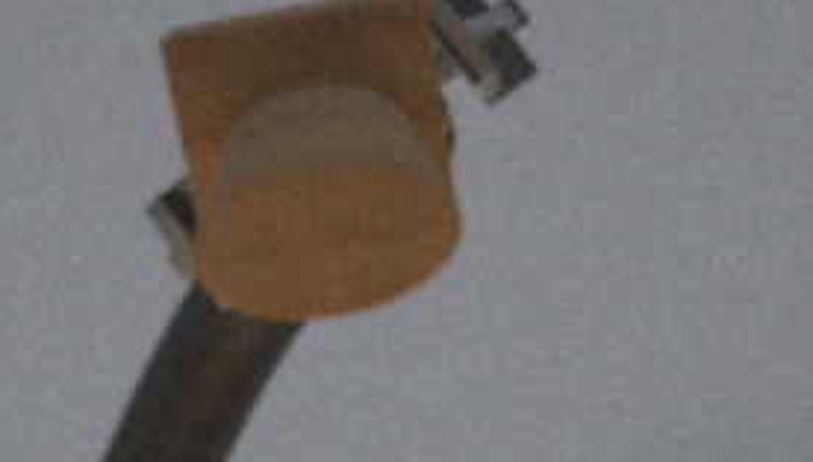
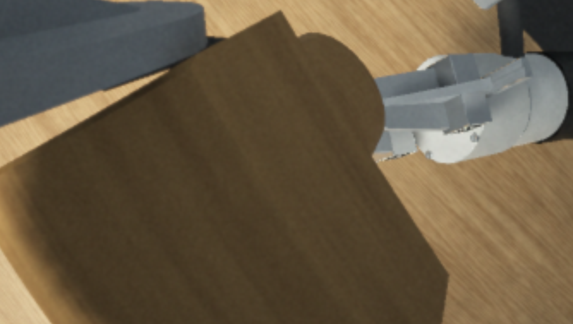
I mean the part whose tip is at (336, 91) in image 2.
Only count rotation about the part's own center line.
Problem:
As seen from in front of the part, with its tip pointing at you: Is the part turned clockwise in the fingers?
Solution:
Yes

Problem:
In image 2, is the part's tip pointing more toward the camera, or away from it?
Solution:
Away

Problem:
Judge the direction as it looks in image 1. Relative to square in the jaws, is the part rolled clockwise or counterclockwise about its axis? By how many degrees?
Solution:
28° clockwise
